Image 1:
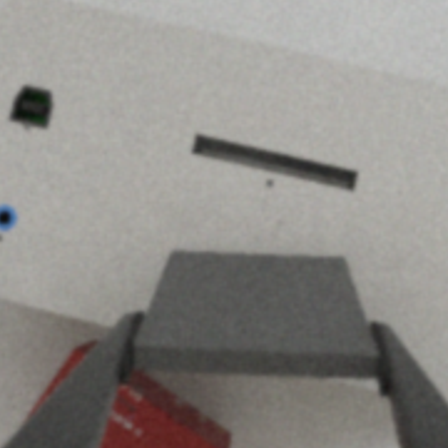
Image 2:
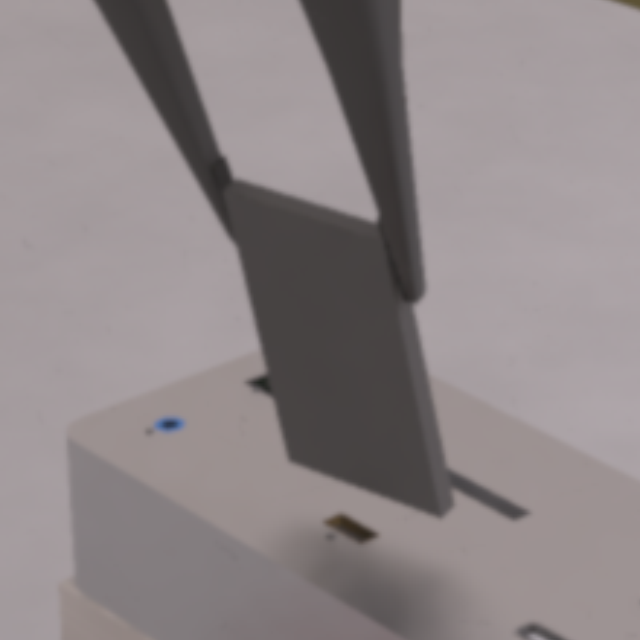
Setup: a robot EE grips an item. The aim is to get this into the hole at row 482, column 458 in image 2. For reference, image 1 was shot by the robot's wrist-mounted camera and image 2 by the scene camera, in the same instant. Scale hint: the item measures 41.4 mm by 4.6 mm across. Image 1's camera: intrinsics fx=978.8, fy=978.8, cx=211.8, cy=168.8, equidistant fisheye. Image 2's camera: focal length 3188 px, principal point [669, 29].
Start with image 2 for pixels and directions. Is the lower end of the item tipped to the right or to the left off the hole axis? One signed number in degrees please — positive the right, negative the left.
+8.7
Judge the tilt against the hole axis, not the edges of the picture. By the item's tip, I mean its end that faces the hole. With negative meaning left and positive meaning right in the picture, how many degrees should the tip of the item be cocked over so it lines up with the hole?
-8.7°
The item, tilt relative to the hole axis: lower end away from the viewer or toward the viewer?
away
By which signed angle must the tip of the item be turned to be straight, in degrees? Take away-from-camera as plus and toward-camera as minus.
-11.4°
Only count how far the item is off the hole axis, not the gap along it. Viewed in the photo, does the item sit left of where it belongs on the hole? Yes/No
Yes
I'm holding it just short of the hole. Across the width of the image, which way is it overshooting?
To the left.
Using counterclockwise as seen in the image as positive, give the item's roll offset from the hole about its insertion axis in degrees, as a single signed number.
11.0
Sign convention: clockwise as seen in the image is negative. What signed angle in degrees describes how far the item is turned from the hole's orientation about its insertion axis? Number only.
11.0
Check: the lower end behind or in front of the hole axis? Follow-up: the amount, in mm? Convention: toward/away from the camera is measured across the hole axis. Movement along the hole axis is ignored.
17.7 mm in front
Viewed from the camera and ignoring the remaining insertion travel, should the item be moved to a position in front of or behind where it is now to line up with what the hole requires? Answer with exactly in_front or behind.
behind
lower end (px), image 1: [257, 262]
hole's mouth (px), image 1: [274, 162]
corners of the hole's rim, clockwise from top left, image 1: [196, 133], [358, 171], [354, 191], [191, 153]
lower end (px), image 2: [370, 484]
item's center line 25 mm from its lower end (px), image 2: [349, 391]
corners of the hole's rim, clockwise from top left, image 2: [386, 452], [404, 444], [532, 513], [514, 521]
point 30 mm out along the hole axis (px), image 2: [456, 357]
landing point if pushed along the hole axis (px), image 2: [371, 524]
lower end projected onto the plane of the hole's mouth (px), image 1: [257, 263]
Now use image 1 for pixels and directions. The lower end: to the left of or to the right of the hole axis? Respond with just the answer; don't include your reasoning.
left
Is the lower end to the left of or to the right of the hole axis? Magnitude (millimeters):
4.4 mm left
